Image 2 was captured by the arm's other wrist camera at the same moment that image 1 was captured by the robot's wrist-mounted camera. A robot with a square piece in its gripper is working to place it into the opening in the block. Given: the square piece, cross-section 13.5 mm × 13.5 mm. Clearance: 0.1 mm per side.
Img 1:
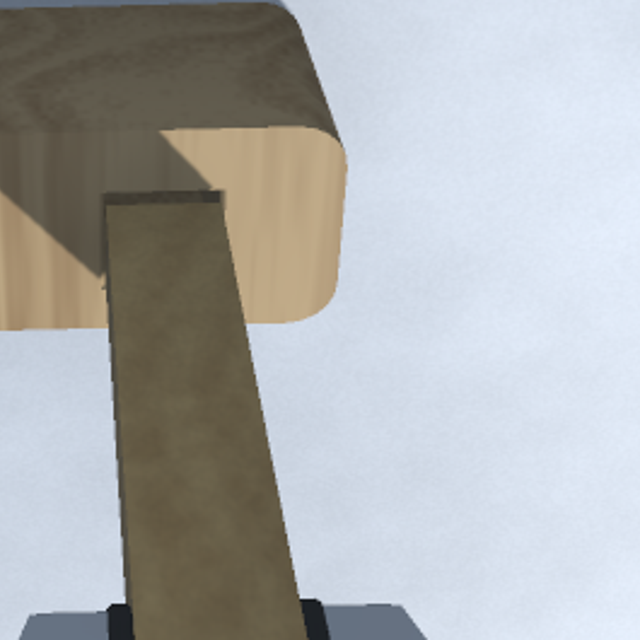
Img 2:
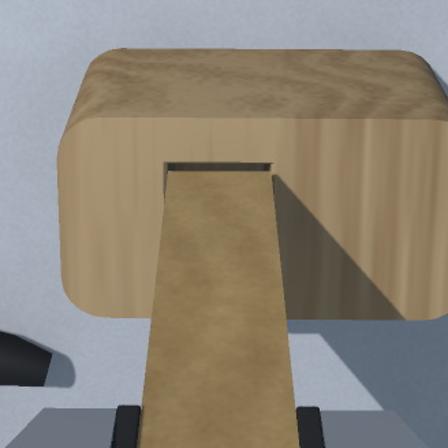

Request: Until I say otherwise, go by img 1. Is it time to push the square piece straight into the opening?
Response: Yes. It's lined up and straight, so guide it straight in.
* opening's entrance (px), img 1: (162, 240)
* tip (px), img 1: (162, 249)
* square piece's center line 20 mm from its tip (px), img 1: (181, 394)
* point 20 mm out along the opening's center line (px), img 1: (180, 383)
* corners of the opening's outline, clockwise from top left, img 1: (104, 196), (221, 193), (218, 283), (105, 286)
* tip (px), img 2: (219, 217)
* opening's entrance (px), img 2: (218, 212)
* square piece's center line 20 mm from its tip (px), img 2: (218, 309)
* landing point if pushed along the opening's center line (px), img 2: (219, 212)
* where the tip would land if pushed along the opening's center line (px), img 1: (161, 240)
